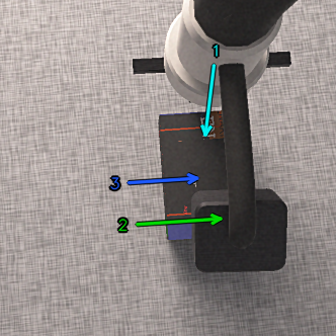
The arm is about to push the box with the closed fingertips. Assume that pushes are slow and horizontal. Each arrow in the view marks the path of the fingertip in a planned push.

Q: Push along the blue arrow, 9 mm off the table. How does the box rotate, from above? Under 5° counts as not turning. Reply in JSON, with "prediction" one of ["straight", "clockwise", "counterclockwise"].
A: {"prediction": "straight"}

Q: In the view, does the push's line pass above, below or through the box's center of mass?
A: Through it

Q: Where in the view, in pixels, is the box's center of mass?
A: [203, 175]
